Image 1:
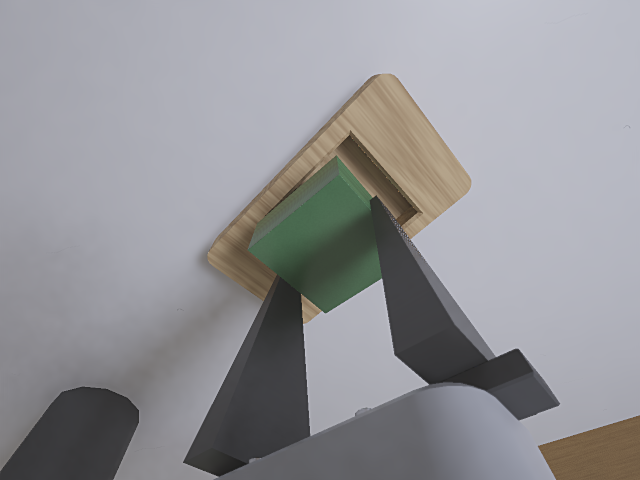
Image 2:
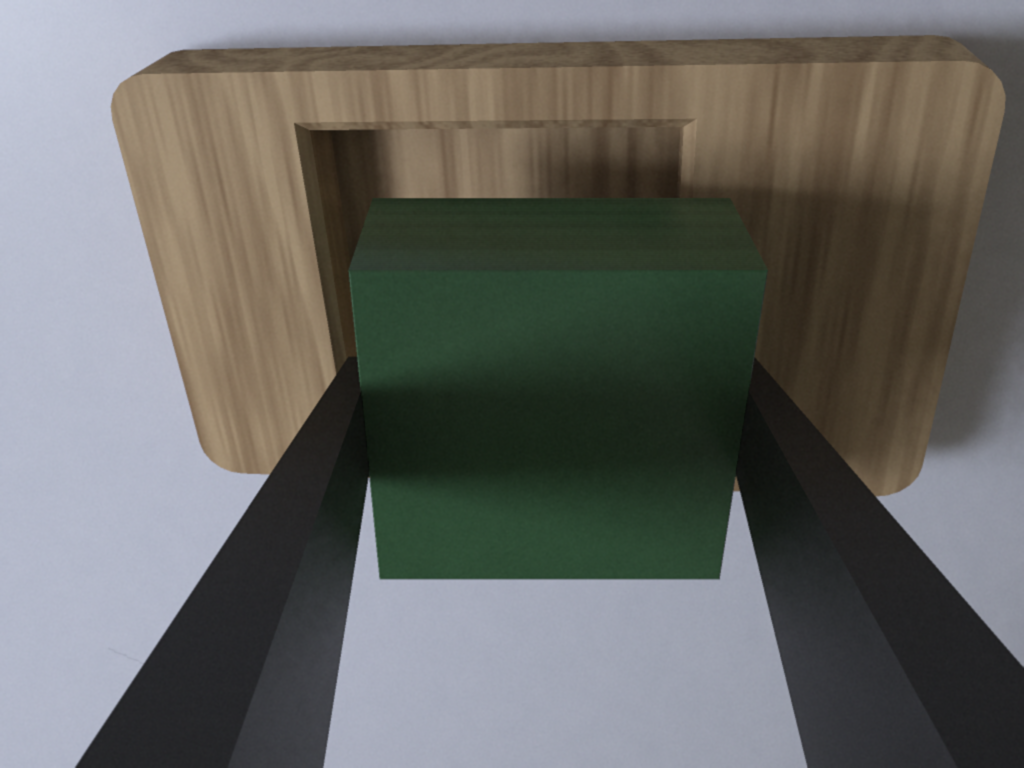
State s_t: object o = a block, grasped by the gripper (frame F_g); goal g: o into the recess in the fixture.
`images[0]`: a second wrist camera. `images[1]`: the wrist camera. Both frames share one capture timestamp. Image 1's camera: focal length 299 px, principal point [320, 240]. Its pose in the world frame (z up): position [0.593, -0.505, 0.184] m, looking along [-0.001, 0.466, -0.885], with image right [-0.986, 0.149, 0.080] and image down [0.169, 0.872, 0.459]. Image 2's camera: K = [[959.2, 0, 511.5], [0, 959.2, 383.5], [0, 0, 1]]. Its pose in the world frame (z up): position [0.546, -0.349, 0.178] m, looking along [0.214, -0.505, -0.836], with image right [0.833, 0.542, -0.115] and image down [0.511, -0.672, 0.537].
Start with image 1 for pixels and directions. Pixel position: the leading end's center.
[329, 226]

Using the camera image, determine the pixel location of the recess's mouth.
[345, 215]

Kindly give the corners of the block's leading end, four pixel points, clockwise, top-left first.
[257, 222], [336, 154], [401, 230], [324, 282]

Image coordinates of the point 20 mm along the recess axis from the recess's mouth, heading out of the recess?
[351, 229]

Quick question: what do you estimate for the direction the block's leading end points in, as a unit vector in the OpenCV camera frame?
[0.00, -0.53, 0.85]

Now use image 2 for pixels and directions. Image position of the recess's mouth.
[500, 301]

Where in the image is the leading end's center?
[547, 351]

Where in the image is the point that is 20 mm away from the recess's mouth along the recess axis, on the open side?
[486, 355]

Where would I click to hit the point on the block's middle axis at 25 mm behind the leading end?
[552, 430]

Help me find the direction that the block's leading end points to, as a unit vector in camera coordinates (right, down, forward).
[0.00, -0.53, 0.85]

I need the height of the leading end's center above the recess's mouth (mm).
10 mm

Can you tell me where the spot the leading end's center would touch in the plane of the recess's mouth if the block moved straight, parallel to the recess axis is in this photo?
[552, 326]

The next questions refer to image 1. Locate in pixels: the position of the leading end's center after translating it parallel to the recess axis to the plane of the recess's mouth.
[328, 220]

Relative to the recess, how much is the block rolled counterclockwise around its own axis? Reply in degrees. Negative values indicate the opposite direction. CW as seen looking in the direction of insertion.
-3

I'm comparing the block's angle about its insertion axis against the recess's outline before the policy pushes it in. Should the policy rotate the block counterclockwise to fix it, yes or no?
Yes.

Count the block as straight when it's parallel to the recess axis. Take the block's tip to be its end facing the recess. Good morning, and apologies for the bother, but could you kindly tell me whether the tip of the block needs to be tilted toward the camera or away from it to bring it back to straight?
Away

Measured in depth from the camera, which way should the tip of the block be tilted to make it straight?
Away from the camera
